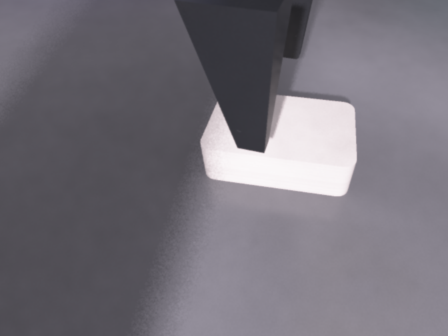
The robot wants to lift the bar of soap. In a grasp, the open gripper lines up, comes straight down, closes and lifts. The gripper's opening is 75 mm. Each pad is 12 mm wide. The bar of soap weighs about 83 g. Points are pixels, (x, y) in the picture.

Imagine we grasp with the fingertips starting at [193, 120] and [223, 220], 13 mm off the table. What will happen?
A finger catches its edge, and pushes it aside.
